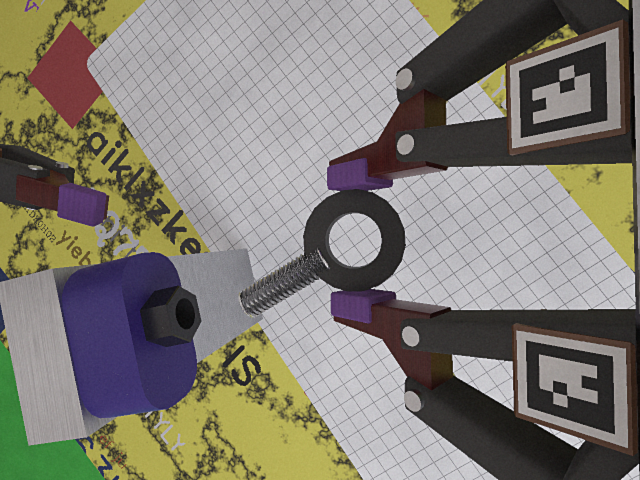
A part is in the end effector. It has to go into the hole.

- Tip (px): (247, 304)
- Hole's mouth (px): (185, 313)
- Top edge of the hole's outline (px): (183, 298)
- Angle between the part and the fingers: 45 degrees
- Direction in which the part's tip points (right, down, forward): [-0.84, 0.52, 0.18]
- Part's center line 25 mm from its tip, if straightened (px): (320, 289)
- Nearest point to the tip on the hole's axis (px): (253, 299)
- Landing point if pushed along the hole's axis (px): (176, 319)

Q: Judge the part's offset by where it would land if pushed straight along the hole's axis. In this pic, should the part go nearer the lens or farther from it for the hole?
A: Farther

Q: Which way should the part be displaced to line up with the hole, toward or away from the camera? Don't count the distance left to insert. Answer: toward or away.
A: away

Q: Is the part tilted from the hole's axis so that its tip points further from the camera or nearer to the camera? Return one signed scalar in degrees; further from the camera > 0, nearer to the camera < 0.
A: +3

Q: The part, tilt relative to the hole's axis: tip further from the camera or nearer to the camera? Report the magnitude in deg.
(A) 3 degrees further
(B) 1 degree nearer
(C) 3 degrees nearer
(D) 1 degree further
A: A

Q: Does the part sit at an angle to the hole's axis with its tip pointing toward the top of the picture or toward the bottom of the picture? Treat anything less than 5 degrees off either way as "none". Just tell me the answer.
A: Down
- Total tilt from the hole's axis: 18 degrees
